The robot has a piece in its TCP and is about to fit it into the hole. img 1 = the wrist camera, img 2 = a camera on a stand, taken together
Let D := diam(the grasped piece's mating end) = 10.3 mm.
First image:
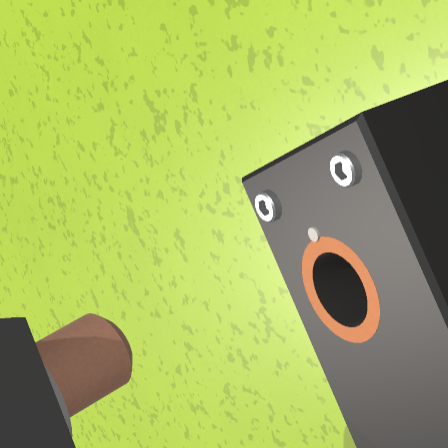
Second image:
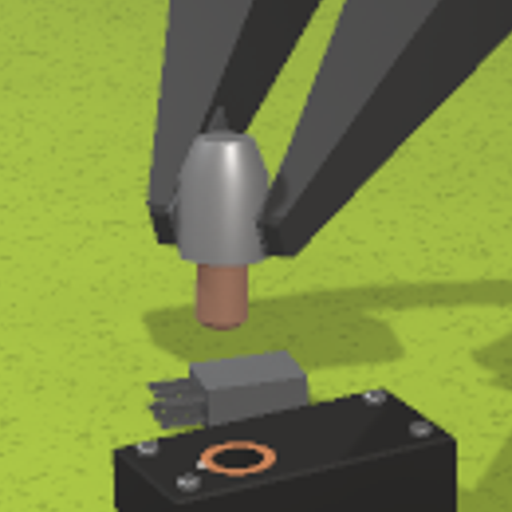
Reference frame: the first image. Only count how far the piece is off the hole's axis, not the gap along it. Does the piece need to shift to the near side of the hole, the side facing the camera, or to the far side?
near
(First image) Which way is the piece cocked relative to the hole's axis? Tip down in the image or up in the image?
Up
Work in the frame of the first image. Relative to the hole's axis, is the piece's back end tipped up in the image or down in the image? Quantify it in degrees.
Down, 6°
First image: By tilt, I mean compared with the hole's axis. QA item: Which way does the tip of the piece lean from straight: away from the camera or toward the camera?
The tip leans 6° away from the camera.
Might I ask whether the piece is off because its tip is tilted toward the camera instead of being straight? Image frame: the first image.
No
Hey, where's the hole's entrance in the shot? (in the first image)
[339, 289]
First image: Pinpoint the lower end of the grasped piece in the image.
[114, 344]
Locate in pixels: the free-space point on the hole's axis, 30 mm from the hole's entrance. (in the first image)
[152, 371]
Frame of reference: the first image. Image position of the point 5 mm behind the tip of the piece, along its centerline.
[84, 361]
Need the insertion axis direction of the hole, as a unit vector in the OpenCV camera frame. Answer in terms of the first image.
[0.88, -0.34, 0.33]
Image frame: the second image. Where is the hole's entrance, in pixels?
[237, 458]
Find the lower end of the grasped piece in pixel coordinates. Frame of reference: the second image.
[221, 325]
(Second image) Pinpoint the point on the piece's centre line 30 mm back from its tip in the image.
[224, 175]
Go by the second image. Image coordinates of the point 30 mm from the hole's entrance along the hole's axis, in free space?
[233, 320]
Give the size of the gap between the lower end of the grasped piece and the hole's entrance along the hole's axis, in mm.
31 mm
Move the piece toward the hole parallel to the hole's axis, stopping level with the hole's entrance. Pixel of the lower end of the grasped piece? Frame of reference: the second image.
[226, 471]
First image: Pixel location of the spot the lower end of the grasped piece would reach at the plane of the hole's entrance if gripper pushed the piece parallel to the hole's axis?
[306, 262]
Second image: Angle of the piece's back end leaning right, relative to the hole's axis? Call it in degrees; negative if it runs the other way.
3
